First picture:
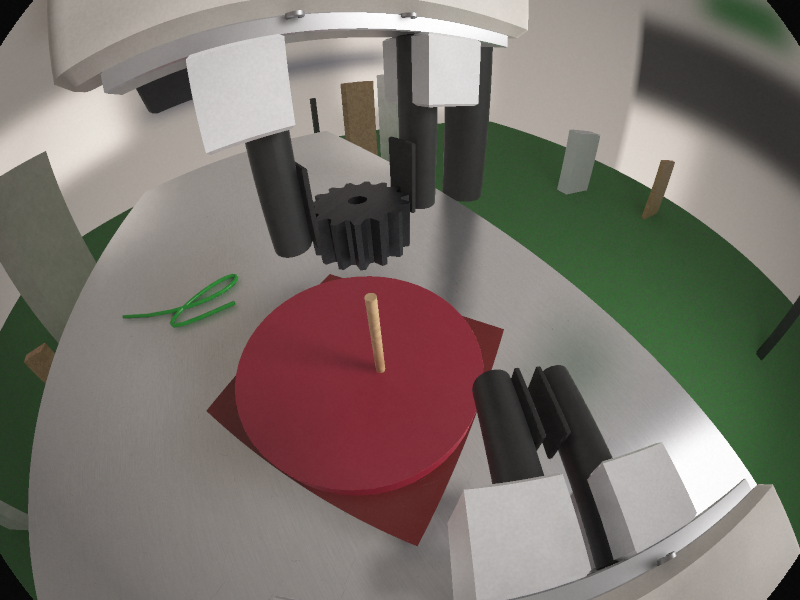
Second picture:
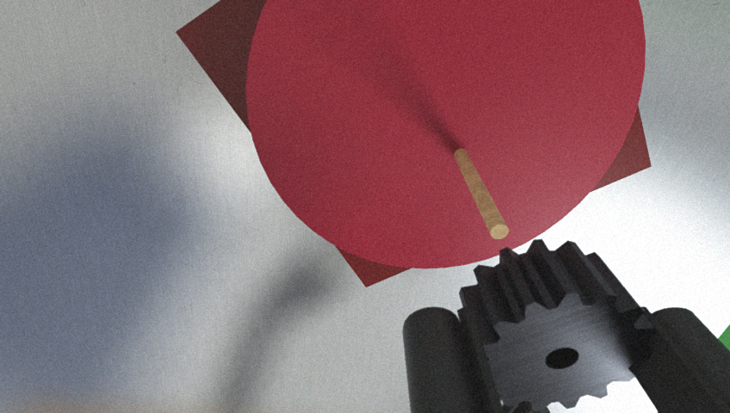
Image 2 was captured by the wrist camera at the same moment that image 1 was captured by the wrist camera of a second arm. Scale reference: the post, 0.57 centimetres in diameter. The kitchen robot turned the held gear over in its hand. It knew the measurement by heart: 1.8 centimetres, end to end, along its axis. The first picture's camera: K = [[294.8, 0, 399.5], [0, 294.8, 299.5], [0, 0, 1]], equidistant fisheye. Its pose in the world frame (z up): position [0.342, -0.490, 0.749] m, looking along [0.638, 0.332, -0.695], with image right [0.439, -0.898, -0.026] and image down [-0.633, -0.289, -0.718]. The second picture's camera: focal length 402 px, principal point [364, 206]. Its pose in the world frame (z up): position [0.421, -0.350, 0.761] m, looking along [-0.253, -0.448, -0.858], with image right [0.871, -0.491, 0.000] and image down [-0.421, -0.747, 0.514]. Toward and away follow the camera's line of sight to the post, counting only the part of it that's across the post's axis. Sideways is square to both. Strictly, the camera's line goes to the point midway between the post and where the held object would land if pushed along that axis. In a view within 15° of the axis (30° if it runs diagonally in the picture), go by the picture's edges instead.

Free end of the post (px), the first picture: [370, 296]
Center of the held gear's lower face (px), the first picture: [362, 240]
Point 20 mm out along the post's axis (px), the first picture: [366, 261]
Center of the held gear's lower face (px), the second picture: [532, 299]
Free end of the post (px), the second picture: [499, 231]
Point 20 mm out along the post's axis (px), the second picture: [520, 273]
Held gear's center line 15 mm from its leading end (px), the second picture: [557, 348]
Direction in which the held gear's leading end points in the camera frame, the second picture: [0.00, -0.51, 0.86]
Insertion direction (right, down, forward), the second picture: [0.00, -0.51, 0.86]
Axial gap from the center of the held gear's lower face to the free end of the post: 0.0301 m
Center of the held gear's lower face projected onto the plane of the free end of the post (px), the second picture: [498, 231]
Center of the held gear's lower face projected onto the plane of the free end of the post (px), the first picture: [369, 297]
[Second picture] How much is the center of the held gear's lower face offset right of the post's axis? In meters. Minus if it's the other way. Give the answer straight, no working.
-0.0003
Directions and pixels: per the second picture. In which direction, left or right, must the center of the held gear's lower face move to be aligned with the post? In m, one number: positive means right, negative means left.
0.0003
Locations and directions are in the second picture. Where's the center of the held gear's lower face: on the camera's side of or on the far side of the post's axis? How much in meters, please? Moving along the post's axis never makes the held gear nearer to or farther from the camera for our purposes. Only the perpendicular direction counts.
Camera's side, 0.0006 m
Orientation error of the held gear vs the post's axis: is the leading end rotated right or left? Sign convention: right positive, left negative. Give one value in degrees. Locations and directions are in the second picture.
0
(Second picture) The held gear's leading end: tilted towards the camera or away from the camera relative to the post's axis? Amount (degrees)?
0°
